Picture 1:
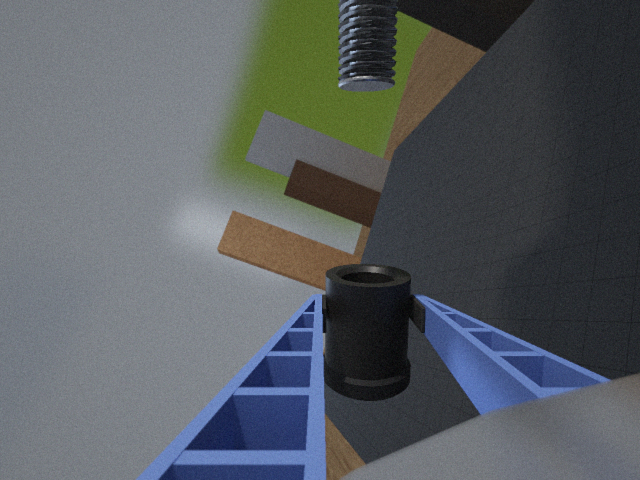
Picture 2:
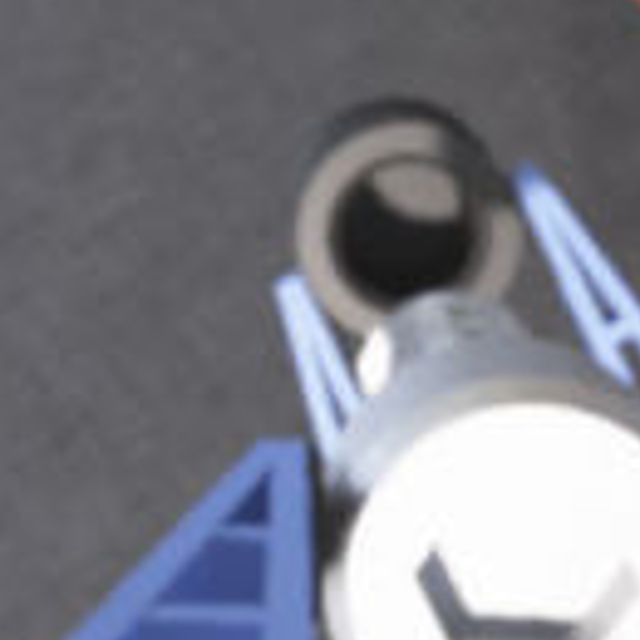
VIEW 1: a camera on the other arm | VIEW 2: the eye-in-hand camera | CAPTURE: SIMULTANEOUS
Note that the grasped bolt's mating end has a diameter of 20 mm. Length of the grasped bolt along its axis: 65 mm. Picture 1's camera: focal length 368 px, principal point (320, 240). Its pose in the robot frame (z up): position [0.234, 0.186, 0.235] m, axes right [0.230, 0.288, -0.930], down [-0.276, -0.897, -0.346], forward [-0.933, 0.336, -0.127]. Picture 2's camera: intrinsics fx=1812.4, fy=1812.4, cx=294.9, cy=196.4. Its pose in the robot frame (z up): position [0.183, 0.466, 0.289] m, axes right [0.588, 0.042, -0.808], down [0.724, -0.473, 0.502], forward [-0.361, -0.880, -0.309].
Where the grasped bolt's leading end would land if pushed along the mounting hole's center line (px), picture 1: (362, 278)
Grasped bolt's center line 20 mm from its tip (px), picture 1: (367, 22)

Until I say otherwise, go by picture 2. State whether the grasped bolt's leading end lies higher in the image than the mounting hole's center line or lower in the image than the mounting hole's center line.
Lower

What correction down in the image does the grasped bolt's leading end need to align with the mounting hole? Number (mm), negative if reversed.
-6.7
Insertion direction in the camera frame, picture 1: [0.00, 0.98, 0.18]
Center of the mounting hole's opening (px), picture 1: (367, 274)
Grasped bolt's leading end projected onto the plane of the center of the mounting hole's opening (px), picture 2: (410, 279)
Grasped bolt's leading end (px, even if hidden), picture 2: (449, 376)
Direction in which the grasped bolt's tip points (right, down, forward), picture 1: [0.01, 0.98, 0.21]
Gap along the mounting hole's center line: 68.0 mm

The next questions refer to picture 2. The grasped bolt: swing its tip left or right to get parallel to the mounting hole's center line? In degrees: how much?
0 degrees
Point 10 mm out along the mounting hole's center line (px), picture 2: (413, 244)
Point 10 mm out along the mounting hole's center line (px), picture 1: (368, 249)
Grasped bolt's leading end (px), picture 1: (366, 86)
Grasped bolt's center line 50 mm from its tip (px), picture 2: (503, 518)
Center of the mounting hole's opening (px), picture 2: (409, 235)
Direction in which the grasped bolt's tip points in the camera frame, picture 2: [-0.01, -0.14, 0.99]

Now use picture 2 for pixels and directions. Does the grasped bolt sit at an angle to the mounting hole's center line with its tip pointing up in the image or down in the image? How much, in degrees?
Up, 1 degree
